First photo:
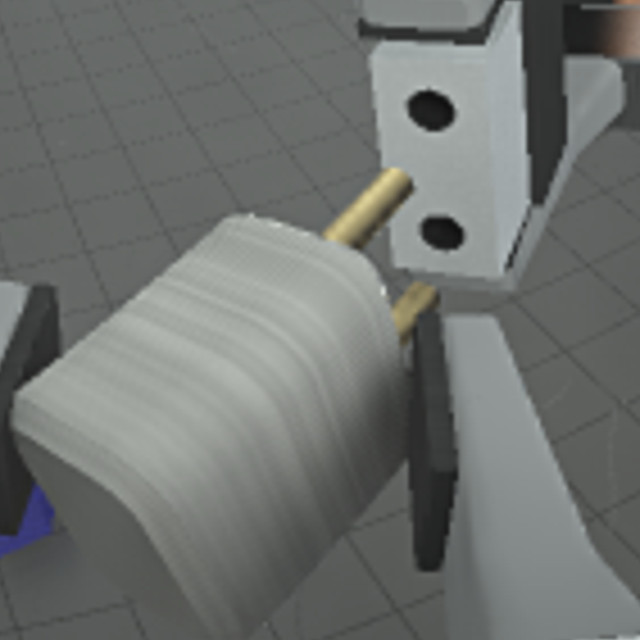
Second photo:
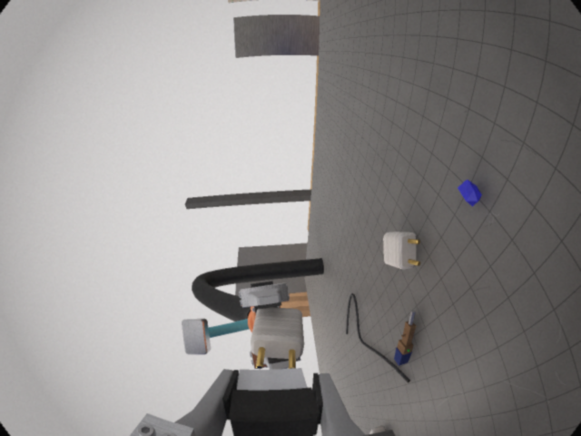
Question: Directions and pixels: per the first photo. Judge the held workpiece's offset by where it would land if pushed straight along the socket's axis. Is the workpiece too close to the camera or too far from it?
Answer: Too far
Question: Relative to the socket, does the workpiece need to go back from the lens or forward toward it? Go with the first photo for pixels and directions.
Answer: Forward toward the lens, 2.9 mm.
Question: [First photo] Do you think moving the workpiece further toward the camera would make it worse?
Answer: No
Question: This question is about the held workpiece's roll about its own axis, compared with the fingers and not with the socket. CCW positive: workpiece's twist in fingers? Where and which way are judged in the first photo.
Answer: +17°
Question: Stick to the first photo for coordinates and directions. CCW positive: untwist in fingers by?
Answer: -17°
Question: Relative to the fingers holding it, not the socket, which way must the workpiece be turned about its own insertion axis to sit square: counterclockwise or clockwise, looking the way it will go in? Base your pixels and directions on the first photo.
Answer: Clockwise
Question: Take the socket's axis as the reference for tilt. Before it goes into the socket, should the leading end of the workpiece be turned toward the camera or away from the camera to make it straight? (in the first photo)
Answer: away
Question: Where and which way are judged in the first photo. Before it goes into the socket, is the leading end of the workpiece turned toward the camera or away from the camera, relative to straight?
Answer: toward
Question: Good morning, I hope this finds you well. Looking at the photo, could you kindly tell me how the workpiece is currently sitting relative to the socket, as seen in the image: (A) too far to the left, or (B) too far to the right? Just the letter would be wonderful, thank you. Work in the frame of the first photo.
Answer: B
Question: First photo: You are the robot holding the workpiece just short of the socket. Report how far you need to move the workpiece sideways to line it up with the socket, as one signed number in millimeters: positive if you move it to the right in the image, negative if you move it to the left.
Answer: -1.4 mm
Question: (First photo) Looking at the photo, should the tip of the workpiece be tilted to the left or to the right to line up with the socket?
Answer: To the left.
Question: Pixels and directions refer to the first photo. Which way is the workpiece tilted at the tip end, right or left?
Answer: Right
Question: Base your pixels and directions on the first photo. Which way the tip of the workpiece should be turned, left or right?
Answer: It should be turned to the left.
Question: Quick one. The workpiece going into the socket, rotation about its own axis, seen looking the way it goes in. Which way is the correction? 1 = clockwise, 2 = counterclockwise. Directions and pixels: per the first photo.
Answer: 1
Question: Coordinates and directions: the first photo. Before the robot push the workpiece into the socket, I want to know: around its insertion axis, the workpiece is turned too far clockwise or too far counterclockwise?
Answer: Too far counterclockwise
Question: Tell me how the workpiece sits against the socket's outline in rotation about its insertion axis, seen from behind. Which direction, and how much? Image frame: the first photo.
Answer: Counterclockwise, 3 degrees
